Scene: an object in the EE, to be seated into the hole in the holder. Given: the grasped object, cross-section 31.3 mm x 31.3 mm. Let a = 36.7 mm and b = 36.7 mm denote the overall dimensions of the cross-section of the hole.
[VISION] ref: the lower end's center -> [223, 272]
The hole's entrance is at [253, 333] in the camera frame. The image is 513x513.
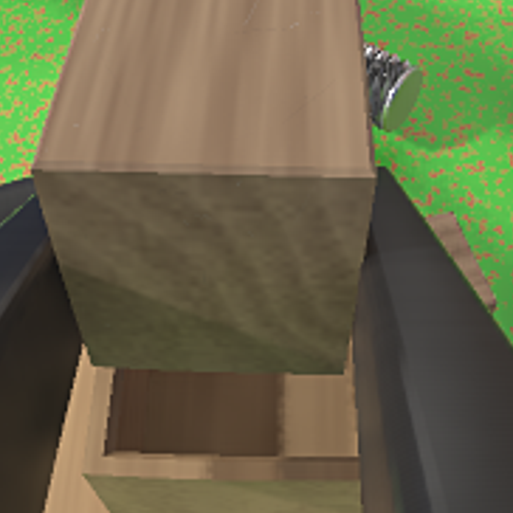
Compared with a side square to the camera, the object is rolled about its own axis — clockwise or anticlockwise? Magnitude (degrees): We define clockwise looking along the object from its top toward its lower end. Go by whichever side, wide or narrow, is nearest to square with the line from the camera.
clockwise, 6 degrees
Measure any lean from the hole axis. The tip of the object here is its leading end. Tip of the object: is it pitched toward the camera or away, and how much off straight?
Toward, 2°
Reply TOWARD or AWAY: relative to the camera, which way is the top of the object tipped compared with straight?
AWAY
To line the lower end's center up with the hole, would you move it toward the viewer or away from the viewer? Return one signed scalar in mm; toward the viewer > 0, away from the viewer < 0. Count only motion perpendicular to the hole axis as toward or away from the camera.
4
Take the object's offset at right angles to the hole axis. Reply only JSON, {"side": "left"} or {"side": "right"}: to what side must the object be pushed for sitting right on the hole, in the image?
{"side": "right"}
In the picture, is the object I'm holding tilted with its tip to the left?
Yes
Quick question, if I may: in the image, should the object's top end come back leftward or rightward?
It should come back 3° leftward.
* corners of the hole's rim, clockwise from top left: [141, 229], [375, 230], [388, 452], [113, 448]
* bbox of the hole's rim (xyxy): [113, 229, 388, 452]
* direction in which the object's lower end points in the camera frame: [-0.04, 0.67, 0.74]
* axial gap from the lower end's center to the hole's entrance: 11 mm
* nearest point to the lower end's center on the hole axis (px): [249, 294]
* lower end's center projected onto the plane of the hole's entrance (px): [228, 312]
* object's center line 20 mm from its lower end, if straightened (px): [210, 177]
